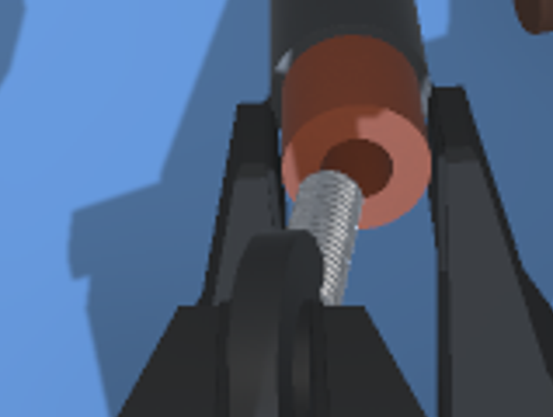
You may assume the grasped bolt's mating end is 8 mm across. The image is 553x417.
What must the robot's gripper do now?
Tilt the grasped bolt's back end 10° right, pivoting on its leading end. Move the grasped bolt 3.3 mm right and 1.9 mm closer to the camera. Then guide it straight in.
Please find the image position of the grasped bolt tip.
(330, 197)
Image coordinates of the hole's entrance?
(356, 169)
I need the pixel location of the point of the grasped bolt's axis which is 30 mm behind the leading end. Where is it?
(288, 364)
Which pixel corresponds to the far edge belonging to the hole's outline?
(358, 199)
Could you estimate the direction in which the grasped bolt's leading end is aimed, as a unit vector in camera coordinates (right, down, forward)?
[0.17, -0.60, 0.78]
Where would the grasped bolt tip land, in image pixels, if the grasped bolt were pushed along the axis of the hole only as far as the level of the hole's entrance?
(329, 185)
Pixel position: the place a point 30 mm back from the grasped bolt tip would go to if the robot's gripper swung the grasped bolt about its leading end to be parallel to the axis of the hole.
(340, 369)
